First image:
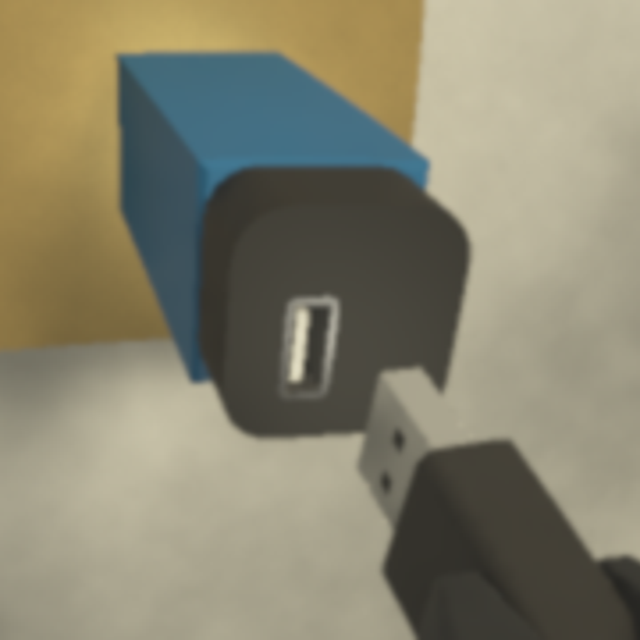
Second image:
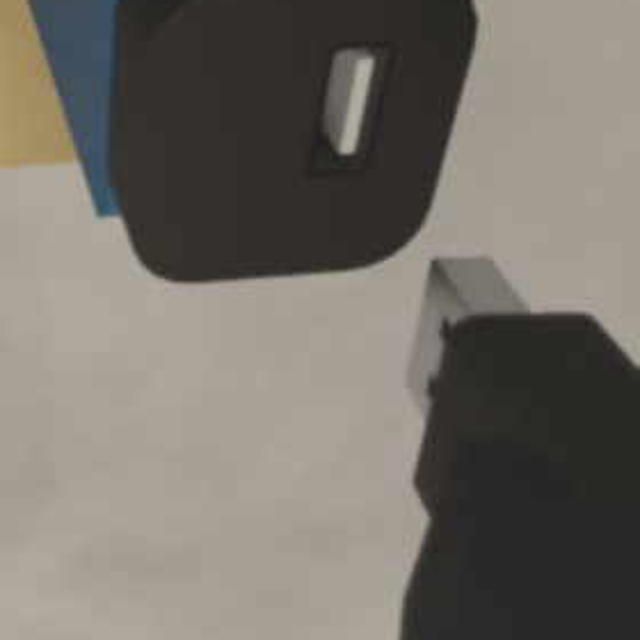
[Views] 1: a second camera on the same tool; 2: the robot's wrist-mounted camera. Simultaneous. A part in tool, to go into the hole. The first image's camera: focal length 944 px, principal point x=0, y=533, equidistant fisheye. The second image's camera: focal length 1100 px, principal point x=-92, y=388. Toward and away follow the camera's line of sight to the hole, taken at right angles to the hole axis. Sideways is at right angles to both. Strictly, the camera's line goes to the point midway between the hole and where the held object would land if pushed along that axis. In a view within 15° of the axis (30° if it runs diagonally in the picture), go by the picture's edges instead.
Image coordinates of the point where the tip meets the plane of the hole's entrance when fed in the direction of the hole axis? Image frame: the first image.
x=309, y=301

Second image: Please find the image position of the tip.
x=445, y=321

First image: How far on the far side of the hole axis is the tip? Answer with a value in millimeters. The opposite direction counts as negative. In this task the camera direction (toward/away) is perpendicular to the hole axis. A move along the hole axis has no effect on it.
-5.5

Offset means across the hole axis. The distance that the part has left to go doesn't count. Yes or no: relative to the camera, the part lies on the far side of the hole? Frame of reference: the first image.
No

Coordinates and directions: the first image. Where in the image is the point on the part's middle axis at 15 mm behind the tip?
x=459, y=531

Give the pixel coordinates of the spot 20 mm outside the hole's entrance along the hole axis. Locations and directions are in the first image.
x=365, y=445

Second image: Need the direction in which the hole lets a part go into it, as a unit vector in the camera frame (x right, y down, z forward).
[-0.04, -0.64, 0.76]

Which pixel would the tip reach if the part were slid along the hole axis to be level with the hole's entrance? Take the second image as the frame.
x=342, y=172

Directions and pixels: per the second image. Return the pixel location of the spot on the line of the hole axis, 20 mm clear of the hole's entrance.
x=435, y=224

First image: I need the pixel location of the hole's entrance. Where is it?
x=308, y=349

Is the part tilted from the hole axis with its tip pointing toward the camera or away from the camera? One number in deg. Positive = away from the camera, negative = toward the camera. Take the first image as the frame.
-9

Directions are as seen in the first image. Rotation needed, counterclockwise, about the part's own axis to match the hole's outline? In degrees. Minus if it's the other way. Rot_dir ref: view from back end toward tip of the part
0

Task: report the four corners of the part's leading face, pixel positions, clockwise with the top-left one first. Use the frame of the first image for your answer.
x=379, y=371, x=420, y=366, x=393, y=461, x=354, y=467

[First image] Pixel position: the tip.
x=387, y=418

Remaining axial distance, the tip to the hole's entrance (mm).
24.6 mm

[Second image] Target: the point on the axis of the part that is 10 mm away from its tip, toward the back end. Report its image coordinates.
x=488, y=390

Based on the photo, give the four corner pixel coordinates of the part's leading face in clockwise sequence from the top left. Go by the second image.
x=430, y=256, x=490, y=254, x=458, y=383, x=403, y=384

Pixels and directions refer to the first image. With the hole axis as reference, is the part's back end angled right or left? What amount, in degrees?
1 deg right

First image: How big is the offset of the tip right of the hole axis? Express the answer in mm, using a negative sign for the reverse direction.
3.3

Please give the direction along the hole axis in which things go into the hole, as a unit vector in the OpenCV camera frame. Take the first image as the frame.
[-0.04, -0.64, 0.76]

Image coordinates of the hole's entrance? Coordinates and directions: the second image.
x=349, y=112

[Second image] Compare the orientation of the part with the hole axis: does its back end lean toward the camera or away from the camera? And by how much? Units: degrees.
9 deg toward

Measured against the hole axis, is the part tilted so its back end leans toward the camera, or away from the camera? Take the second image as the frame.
toward
